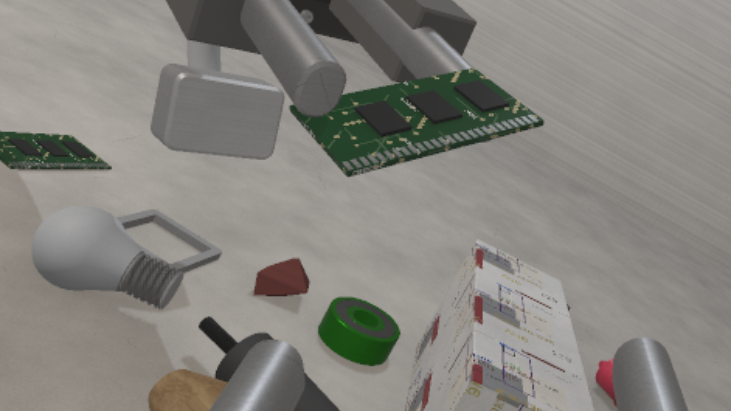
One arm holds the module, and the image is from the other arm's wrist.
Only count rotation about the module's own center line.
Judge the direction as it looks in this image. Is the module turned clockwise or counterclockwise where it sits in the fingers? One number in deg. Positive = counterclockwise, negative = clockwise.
21.1

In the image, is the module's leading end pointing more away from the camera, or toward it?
Toward
